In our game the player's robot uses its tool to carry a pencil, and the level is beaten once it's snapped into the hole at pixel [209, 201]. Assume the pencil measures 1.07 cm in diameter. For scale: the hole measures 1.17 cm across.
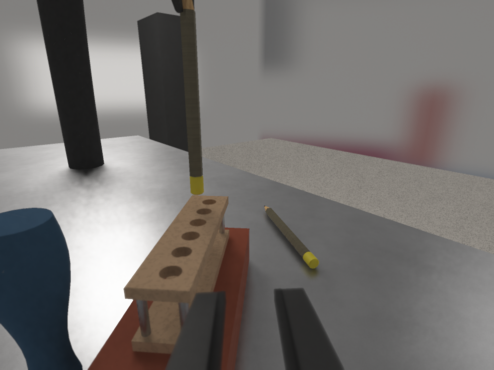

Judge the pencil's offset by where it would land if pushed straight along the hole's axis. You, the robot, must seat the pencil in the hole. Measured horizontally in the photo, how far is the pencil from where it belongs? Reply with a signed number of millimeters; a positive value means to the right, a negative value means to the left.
-9.2 mm
